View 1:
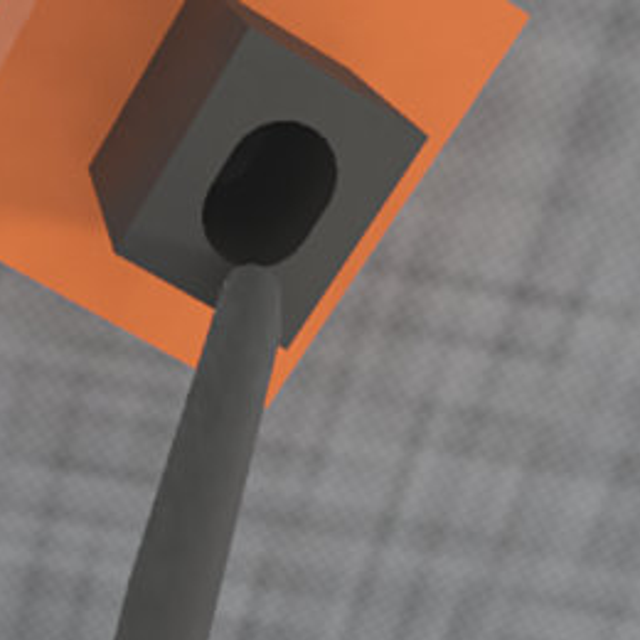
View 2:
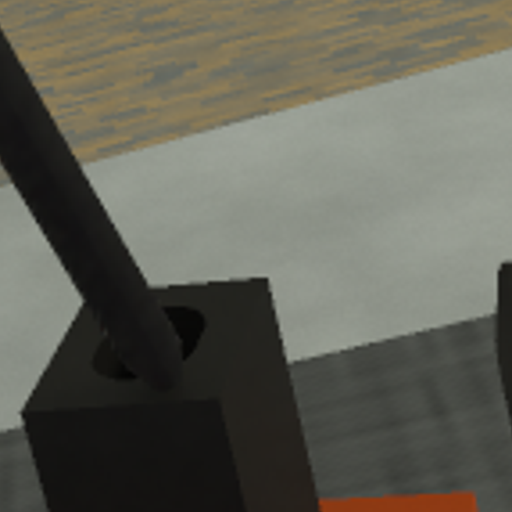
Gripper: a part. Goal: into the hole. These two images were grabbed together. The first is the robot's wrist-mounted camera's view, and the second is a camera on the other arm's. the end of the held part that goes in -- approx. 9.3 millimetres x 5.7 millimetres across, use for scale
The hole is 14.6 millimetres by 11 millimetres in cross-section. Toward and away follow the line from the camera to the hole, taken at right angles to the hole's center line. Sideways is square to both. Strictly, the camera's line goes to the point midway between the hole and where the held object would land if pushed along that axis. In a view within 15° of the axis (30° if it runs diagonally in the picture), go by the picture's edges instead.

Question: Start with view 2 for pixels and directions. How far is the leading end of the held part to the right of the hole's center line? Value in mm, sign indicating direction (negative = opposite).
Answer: 0.6
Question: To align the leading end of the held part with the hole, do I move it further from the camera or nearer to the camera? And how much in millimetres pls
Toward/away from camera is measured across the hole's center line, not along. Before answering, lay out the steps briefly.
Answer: View 2: leading end at (163, 373), hole at (149, 341)
View 1: leading end at (256, 293), hole at (269, 196)
Let g be the gap along the axis, d the offset away from view 2's camera, and s the offset to the right in view 2
s ≈ 0.6 mm
In view 2 it looks -3.3 mm out along the axis: 0.89 g + 0.45 d = -3.3
In view 1 it looks 6.9 mm out along the axis: 0.28 g - 0.67 d + 0.68 s = 6.9
Solving: g = 1.0 mm, d = -9.3 mm
So: Further, 9.3 mm
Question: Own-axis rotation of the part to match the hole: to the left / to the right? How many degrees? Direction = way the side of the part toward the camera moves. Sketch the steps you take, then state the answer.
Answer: Across its leading end, its midline runs from (148, 383) to (177, 363)
Matched to the hole, that would run from (147, 376) to (179, 369)
So it's rolled about 36° to the right
So: Left, 36°
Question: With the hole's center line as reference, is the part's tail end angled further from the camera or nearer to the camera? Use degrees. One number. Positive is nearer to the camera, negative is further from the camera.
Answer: 10
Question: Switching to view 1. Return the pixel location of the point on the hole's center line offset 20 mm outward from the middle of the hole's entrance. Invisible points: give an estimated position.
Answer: (306, 250)
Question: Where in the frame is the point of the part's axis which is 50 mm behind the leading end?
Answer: (182, 560)
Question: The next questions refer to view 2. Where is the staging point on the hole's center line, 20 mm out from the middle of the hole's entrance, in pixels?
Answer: (104, 163)
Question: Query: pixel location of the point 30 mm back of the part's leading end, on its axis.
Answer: (24, 137)
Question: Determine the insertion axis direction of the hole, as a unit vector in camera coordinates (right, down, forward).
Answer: [0.21, 0.92, 0.32]
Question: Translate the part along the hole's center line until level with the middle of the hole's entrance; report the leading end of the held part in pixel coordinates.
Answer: (165, 382)
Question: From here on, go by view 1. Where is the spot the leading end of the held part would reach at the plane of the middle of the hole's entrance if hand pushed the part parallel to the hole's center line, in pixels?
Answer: (254, 290)
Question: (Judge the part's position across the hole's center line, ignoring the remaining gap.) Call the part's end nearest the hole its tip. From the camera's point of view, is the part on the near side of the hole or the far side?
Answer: The far side.
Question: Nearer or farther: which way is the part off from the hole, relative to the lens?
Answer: Farther
